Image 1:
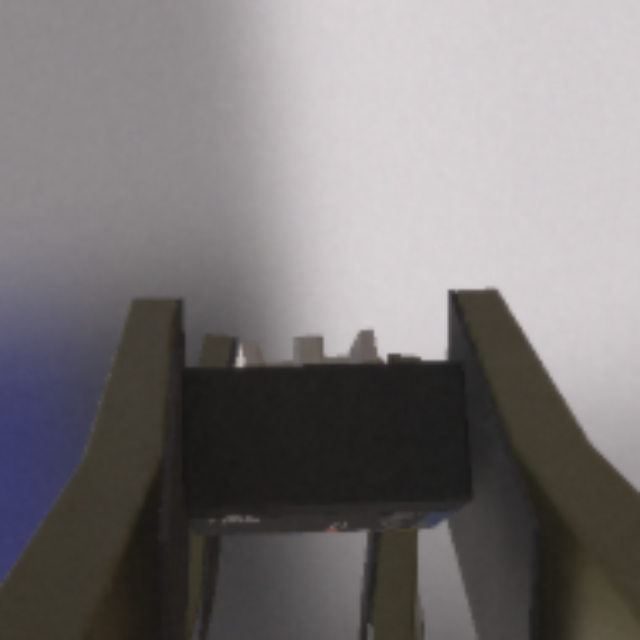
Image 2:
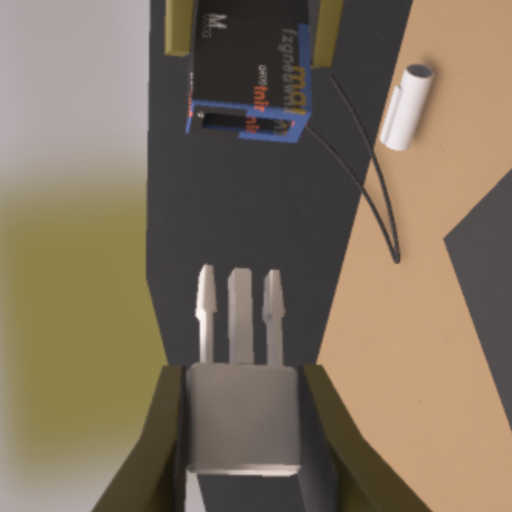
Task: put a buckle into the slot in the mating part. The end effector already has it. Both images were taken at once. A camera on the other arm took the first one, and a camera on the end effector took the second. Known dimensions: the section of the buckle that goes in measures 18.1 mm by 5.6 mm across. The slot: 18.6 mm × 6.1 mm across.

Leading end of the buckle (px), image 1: (309, 357)
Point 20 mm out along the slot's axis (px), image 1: (304, 493)
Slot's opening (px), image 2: (247, 124)
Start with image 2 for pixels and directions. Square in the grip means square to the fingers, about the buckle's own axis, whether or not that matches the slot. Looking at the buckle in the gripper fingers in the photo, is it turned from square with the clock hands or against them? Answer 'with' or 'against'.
with
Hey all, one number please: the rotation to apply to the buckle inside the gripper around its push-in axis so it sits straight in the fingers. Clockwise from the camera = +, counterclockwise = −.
-11.4°
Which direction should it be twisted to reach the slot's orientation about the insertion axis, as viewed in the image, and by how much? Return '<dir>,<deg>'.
counterclockwise,3.4
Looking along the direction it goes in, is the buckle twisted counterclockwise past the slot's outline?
No.
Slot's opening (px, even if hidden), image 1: (311, 474)
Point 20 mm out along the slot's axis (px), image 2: (247, 212)
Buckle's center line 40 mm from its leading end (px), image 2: (243, 463)
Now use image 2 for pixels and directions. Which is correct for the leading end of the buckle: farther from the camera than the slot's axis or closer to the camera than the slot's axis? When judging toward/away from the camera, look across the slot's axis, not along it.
Farther
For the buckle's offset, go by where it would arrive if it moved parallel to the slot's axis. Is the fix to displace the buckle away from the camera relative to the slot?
No
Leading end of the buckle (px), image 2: (239, 272)
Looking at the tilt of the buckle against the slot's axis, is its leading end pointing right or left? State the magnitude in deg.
Left, 1.4°
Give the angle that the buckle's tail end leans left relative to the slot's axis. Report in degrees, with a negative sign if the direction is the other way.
-1.4
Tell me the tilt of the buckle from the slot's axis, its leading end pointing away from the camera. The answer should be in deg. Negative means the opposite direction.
1.4
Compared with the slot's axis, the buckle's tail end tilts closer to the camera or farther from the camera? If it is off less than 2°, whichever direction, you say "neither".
neither
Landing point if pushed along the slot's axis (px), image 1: (318, 314)
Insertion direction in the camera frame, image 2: [0.02, -0.93, 0.37]
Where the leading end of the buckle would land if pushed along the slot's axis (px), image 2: (239, 164)
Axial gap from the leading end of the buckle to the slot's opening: 26.2 mm
